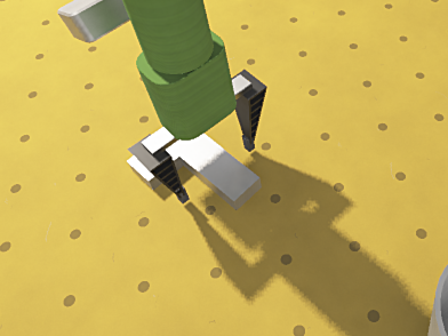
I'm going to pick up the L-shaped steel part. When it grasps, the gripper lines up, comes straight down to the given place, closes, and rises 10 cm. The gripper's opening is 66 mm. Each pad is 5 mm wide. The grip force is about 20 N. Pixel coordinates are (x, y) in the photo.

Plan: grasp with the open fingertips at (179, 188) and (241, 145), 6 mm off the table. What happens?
It's held firmly, and lifts cleanly.
